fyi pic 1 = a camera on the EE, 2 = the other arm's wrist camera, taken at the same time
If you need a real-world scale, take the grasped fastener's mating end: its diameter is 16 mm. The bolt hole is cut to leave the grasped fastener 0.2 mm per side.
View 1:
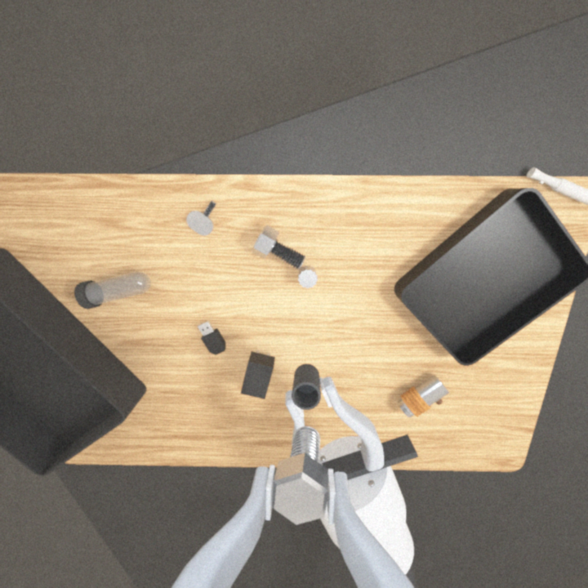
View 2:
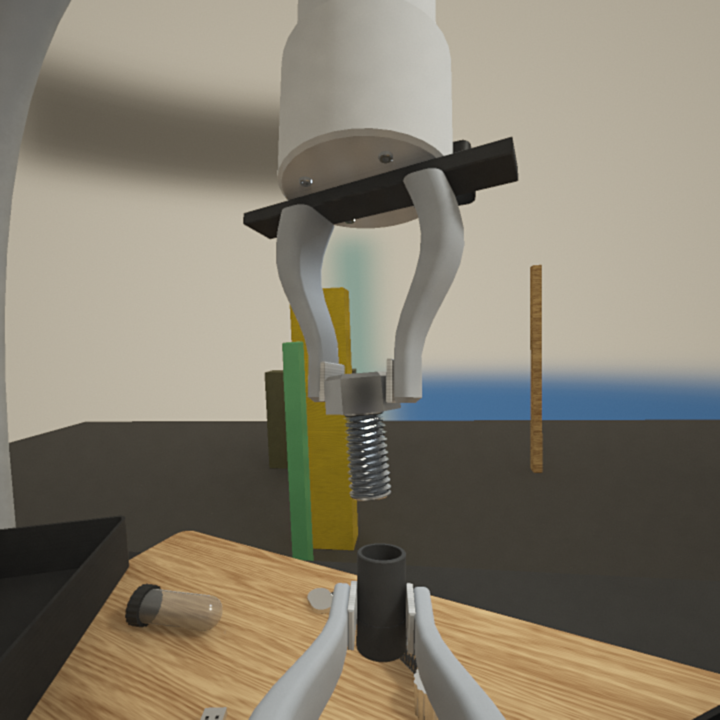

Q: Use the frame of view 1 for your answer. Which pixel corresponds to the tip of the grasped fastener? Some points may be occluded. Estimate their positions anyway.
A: (307, 437)

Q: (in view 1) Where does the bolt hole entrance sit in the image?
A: (306, 396)

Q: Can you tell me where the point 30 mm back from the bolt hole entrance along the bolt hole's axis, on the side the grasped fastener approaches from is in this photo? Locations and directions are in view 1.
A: (305, 420)

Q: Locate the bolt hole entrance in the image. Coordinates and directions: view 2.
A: (381, 552)

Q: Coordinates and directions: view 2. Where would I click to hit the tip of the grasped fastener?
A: (370, 495)

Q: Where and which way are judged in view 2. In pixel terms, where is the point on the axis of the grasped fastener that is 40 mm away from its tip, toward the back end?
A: (361, 389)

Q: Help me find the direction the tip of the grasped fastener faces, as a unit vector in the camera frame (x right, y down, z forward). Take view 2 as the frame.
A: [0.08, 0.99, -0.08]

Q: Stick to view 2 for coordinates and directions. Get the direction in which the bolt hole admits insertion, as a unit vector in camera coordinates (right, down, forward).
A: [-0.01, 0.99, -0.11]

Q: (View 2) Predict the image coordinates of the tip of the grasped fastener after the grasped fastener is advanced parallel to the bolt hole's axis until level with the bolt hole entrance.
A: (370, 565)

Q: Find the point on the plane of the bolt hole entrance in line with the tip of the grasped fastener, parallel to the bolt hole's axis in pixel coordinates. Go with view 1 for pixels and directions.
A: (307, 415)

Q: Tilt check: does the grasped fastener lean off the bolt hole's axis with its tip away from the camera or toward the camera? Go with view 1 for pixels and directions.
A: toward

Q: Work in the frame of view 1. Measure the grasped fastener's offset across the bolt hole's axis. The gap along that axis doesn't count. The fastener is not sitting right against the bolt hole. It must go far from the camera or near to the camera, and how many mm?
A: Near to the camera, by 13 mm.

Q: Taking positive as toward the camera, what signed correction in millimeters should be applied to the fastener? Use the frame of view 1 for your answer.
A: +13 mm

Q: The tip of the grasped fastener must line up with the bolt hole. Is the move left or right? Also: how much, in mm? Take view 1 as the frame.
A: left, 1 mm

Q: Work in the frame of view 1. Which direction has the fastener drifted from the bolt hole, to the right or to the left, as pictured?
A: It has drifted to the right.

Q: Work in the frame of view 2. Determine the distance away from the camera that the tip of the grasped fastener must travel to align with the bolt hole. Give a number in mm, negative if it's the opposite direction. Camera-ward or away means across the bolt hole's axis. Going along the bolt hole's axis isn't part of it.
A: 13

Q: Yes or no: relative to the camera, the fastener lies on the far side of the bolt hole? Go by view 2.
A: No
